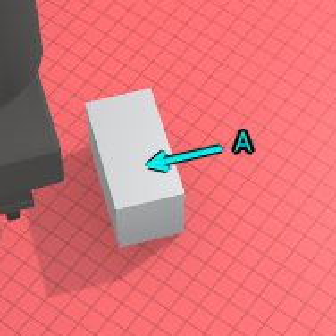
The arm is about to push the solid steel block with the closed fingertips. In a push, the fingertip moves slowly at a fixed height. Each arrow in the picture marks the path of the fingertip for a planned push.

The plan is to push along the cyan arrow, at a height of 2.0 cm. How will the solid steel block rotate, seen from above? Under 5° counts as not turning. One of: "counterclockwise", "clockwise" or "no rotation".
no rotation
